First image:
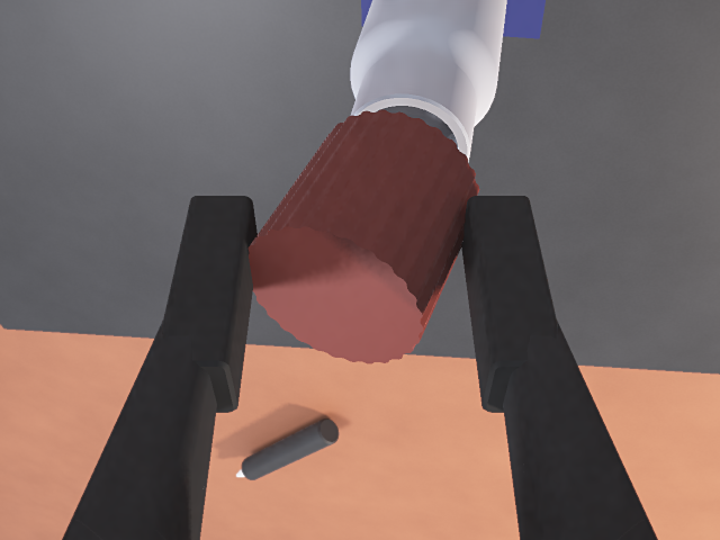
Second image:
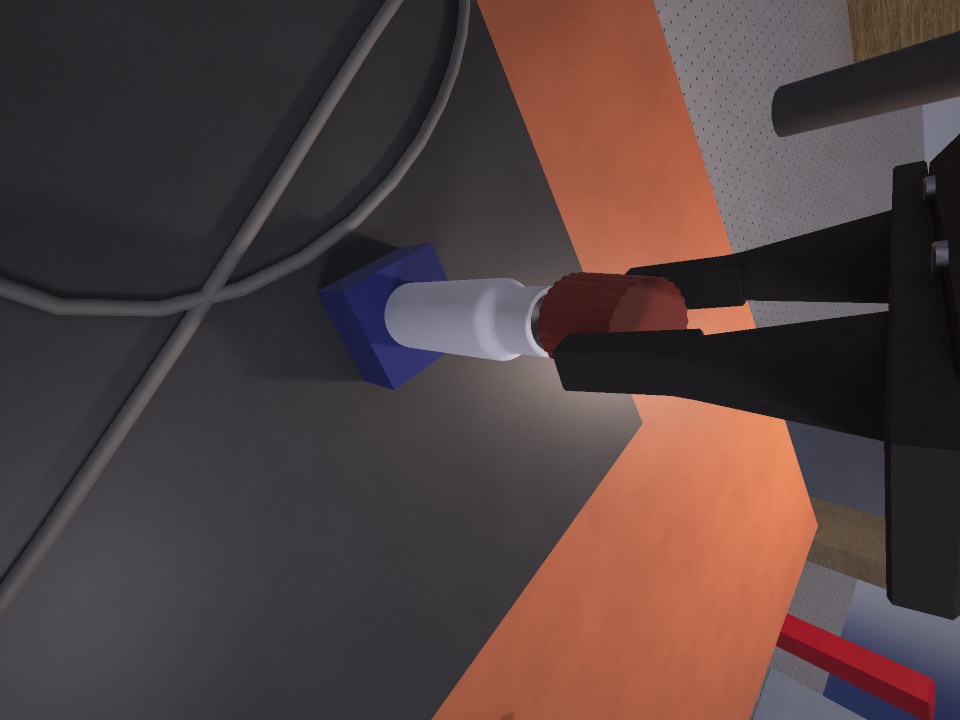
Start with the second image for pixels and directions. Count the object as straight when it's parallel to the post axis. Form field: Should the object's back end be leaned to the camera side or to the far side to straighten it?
The back end should be leaned 10.1° to the far side.
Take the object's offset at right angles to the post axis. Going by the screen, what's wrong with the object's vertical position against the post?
It's high
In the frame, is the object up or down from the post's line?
It's up from the line in the frame.
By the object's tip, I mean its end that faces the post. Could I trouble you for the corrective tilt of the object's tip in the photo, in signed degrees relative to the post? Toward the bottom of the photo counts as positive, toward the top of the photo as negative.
+5.6°
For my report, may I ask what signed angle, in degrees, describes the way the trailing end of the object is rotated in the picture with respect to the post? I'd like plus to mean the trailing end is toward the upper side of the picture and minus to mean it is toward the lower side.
-5.6°
